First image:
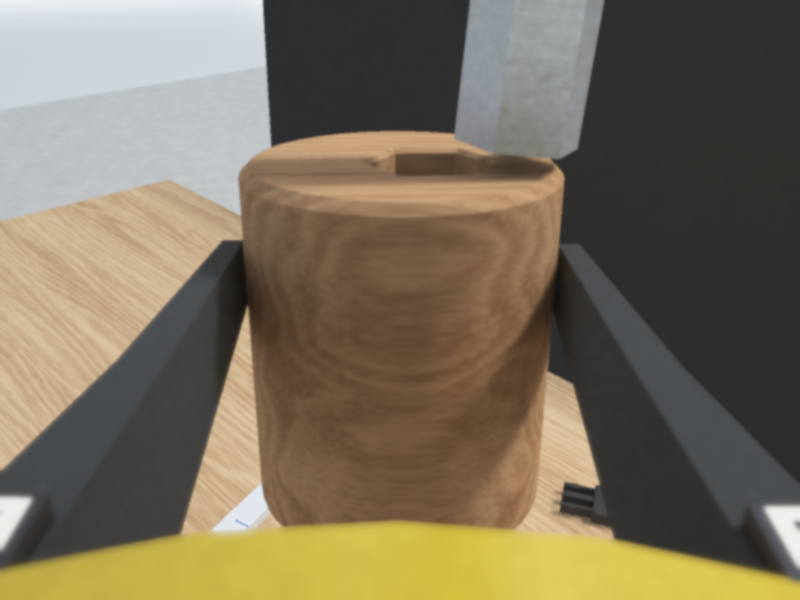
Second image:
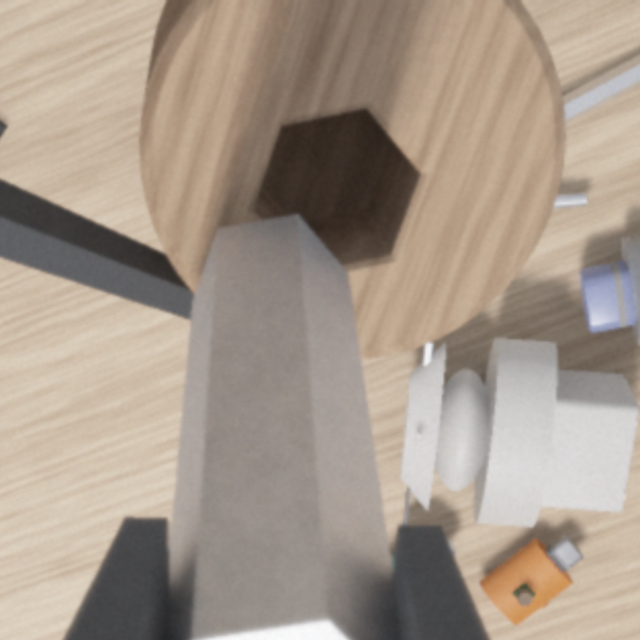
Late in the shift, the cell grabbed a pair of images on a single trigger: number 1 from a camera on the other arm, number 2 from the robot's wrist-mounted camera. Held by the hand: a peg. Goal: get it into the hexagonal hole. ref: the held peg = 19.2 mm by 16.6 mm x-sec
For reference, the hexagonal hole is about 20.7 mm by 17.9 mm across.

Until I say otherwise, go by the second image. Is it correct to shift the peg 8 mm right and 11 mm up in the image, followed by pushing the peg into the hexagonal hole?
Not yet. Tilt the peg's tail end 2° right and 4° up in the image, pivoting on its tip. Then make that move, and guide it straight in.
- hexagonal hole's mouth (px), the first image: [430, 160]
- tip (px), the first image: [516, 143]
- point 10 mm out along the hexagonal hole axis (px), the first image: [432, 96]
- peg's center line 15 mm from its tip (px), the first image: [531, 41]
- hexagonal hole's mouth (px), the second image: [337, 193]
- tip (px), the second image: [270, 287]
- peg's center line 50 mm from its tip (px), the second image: [274, 468]
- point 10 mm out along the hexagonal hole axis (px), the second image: [344, 211]
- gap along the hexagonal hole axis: 4 mm
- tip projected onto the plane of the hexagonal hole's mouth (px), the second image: [268, 280]
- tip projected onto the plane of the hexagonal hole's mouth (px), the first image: [514, 166]

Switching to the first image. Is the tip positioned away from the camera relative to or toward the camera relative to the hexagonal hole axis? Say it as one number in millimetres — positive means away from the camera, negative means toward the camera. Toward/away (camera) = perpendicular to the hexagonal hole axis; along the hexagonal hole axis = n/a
-2

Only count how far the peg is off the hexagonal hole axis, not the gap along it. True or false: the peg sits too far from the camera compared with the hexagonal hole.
False
